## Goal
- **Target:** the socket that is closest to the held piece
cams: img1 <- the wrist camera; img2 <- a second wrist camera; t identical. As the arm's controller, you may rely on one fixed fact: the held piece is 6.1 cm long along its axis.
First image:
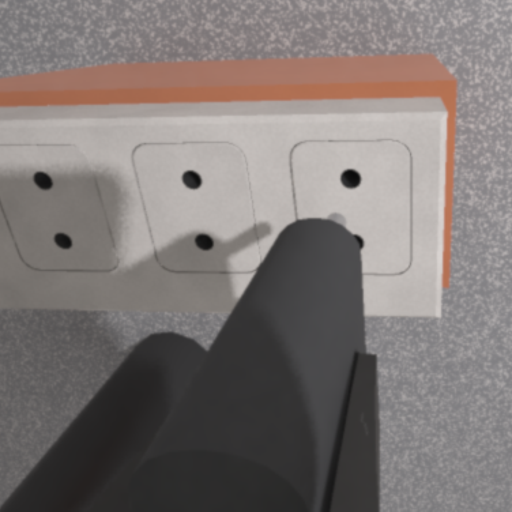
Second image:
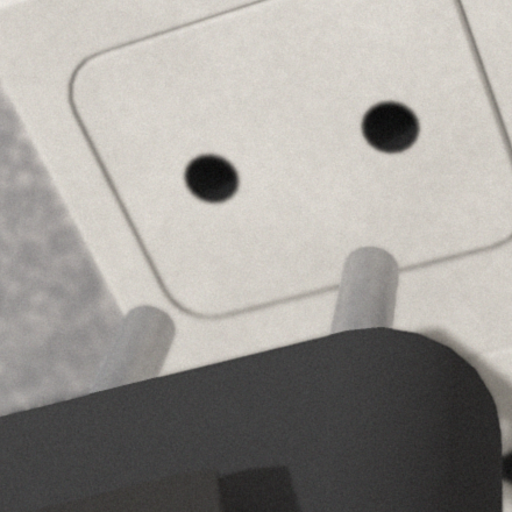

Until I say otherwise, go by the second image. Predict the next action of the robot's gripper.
It's lined up and straight, so slide it straight in.
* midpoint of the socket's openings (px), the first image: [352, 211]
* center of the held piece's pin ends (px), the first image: [339, 260]
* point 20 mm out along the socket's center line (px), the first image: [342, 248]
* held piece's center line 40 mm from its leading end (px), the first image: [293, 422]
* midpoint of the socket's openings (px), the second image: [299, 153]
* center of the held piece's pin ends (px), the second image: [258, 296]
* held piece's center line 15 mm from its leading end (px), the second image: [218, 423]
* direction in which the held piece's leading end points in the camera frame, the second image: [0.11, -0.42, 0.90]
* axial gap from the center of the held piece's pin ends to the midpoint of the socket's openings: 24.7 mm
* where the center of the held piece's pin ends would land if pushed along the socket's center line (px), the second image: [303, 152]
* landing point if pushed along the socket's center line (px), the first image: [352, 213]

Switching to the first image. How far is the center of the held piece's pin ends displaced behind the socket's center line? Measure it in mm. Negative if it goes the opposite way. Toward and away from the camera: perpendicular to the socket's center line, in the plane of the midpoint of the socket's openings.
0.5

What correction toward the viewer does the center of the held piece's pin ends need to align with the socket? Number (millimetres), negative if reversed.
0.5
